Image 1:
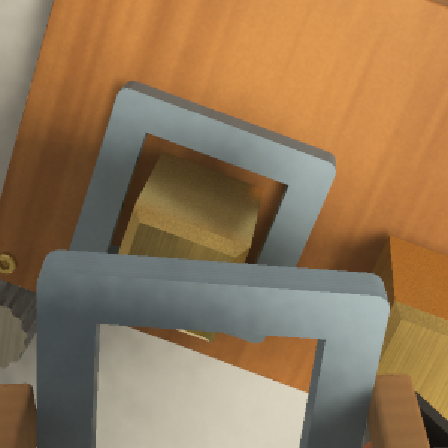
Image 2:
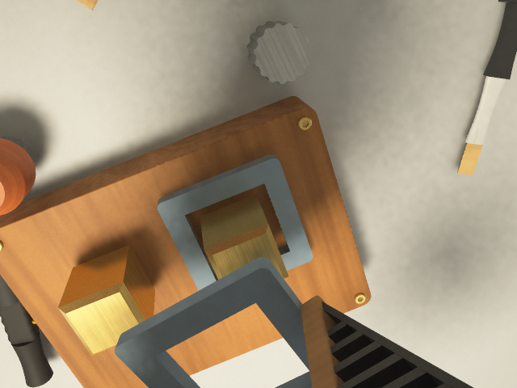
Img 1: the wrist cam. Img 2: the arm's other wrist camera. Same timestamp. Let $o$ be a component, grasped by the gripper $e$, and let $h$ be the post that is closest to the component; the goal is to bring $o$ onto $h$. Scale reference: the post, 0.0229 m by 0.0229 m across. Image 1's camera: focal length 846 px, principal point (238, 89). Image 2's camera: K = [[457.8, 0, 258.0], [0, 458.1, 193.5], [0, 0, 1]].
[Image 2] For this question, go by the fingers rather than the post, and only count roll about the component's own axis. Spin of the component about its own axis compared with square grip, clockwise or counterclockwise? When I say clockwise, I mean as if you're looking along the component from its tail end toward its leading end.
Clockwise

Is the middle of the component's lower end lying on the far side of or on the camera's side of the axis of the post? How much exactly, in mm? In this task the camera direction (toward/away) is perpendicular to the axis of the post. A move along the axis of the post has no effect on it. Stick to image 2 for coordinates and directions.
Far side, 6.7 mm

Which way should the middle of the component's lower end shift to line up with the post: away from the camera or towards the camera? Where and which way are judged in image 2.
Towards

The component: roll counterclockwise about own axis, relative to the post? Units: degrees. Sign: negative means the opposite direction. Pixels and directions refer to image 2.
13

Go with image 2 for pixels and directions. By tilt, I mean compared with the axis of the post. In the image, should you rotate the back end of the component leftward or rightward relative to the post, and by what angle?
Rightward, 9°

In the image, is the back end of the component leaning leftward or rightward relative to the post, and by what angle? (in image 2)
Leftward, 9°

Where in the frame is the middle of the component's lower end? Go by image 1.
(203, 391)

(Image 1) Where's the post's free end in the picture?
(172, 280)

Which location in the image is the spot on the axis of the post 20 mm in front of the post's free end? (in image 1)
(148, 345)

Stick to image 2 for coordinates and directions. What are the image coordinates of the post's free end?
(248, 266)

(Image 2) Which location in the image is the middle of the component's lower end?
(238, 355)

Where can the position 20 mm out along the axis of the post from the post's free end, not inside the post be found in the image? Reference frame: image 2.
(258, 302)

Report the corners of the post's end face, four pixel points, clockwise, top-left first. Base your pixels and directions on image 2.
(212, 255), (265, 233), (283, 277), (232, 298)

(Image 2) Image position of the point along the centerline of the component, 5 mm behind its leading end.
(237, 369)

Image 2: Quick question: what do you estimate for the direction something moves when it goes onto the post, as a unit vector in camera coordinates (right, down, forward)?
[-0.17, -0.39, 0.91]

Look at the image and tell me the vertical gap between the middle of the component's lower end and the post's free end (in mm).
32.0 mm

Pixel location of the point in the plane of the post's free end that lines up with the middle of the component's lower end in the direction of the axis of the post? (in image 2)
(226, 289)

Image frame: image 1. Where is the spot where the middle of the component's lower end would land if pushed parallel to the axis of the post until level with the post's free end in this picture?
(231, 278)

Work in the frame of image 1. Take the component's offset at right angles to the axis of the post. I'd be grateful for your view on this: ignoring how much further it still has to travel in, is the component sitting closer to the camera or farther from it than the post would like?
closer

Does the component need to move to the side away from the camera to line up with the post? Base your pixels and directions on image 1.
Yes
